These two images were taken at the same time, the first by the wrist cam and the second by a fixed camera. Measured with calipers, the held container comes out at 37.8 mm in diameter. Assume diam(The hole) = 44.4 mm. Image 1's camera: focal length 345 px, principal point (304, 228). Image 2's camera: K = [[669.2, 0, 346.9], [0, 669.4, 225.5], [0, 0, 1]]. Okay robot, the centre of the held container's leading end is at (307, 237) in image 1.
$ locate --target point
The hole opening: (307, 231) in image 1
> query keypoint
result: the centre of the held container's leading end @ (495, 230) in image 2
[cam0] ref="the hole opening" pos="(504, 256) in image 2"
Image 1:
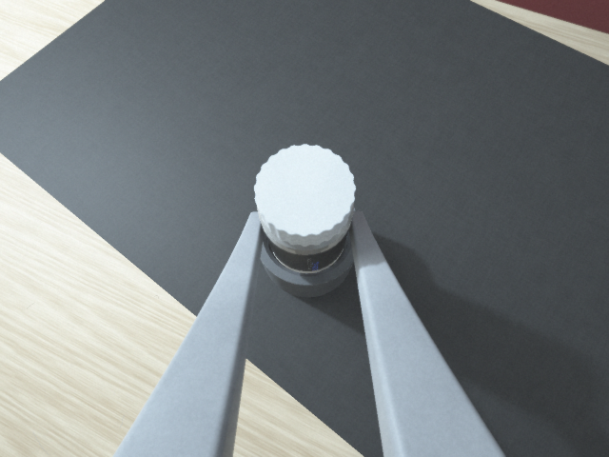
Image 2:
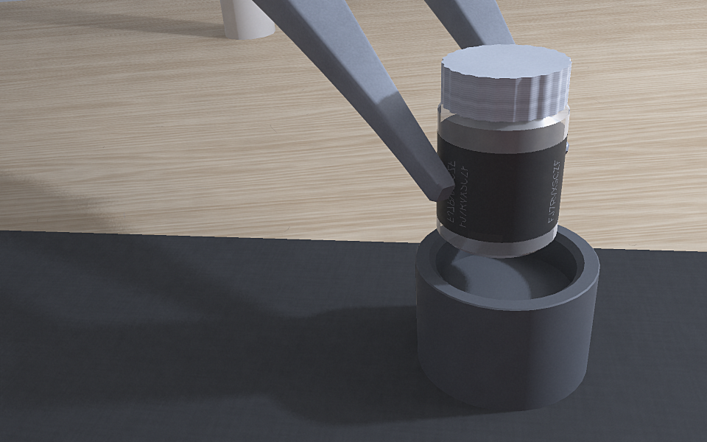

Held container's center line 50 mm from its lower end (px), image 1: (305, 194)
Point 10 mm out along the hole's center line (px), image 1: (307, 224)
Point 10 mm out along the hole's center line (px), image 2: (506, 228)
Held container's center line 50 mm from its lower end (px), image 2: (504, 78)
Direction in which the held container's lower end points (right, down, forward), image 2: [0.06, 0.88, 0.48]
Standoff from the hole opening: 6.6 mm
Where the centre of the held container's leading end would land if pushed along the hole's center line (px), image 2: (494, 248)
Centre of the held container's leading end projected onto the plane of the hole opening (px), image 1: (307, 241)

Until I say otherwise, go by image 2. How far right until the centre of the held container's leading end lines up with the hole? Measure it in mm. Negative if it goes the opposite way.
+3.4

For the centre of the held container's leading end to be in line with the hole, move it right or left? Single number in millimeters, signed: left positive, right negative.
-3.4

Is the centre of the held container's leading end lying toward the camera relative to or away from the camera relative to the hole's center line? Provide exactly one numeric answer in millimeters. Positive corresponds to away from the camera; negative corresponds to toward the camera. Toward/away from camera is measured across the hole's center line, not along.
+4.5

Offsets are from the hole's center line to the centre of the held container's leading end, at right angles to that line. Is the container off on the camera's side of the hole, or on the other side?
the other side

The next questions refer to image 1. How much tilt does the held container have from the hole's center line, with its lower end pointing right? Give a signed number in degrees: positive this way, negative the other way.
+1.1
